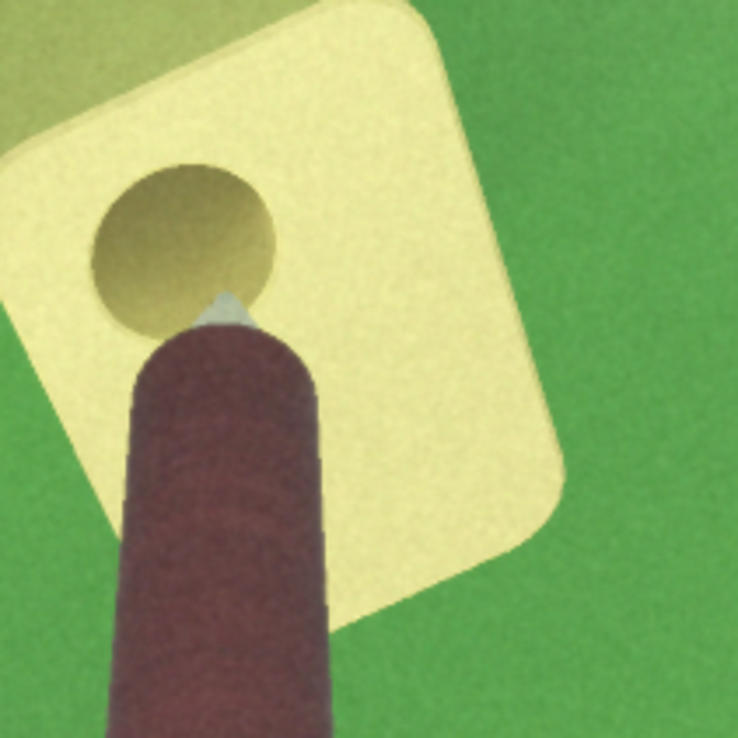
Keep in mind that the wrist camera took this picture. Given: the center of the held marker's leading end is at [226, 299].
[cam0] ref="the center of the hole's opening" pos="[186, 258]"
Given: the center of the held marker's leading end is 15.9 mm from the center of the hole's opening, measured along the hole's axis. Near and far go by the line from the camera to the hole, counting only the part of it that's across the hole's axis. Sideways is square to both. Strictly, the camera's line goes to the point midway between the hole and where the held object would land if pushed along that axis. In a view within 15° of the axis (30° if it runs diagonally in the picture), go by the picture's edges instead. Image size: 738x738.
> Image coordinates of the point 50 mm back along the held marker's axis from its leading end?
[221, 648]

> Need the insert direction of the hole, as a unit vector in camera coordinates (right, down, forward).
[-0.25, -0.63, 0.73]

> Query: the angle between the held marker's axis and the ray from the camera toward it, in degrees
27°

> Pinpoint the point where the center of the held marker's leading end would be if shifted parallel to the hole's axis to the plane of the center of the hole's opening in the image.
[182, 218]

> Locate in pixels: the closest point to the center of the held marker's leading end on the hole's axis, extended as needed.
[229, 340]

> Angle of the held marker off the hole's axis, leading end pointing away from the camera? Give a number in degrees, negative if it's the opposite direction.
6

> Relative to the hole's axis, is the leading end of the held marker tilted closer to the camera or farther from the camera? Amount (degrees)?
Farther, 6°

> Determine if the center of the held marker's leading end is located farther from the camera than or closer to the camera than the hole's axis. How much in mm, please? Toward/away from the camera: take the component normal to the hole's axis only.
Closer, 3.6 mm

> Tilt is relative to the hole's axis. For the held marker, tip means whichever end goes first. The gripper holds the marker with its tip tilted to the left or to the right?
The tip is tilted to the right.

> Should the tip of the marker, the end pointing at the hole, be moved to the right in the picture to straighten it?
No
